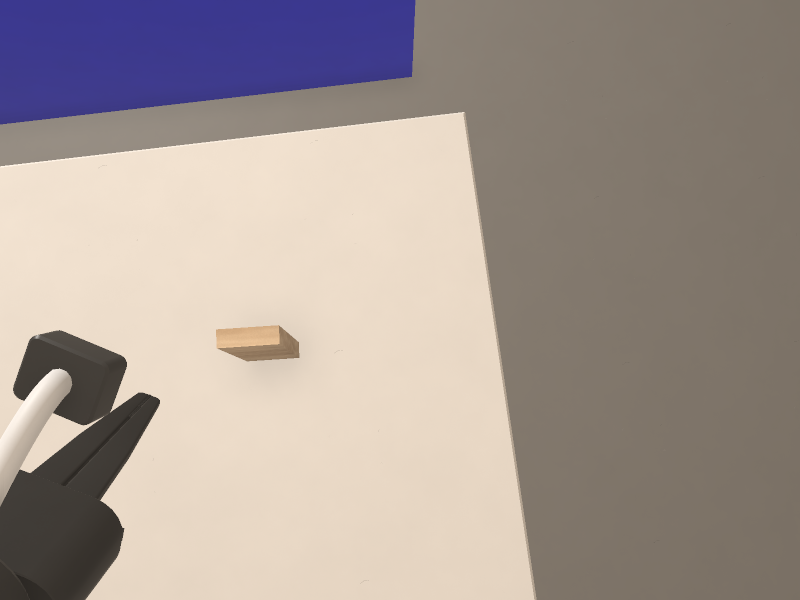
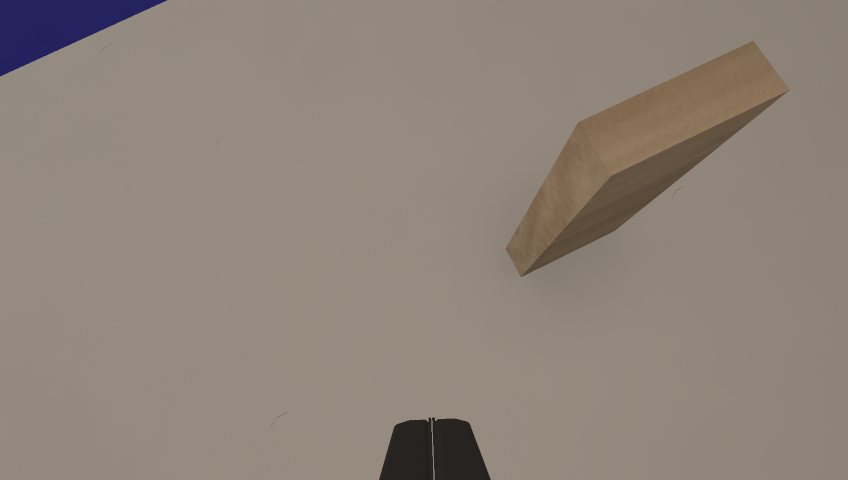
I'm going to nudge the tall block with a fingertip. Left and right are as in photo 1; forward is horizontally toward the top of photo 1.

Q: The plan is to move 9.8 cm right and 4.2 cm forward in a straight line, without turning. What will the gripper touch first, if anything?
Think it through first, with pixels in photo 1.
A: Path of the gripper's tip: (150, 397) to (295, 336)
Height above the table: 7.9 cm to 7.9 cm
After 7.2 cm, a finger hits the tall block at (237, 350).
Answer: The tall block
